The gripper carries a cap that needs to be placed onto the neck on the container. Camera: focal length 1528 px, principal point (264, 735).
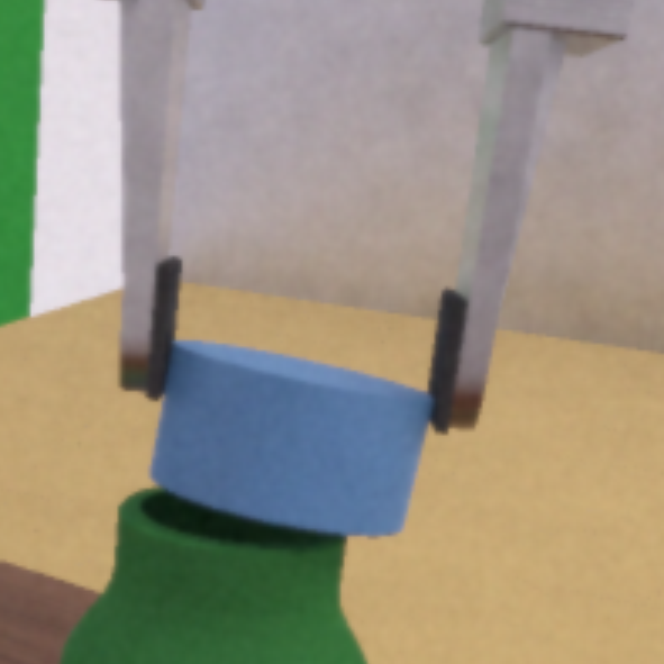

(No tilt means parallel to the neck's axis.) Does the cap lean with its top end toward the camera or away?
away

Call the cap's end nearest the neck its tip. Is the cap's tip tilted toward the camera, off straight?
Yes.

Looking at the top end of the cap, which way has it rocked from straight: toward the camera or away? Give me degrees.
Away from the camera, 5.6°

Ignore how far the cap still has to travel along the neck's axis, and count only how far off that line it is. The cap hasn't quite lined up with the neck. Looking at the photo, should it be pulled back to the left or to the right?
It should be pulled back to the left.

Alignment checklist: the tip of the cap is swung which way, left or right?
left

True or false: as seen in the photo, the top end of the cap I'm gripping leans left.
False

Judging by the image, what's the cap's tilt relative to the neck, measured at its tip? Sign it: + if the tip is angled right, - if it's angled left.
-5.5°
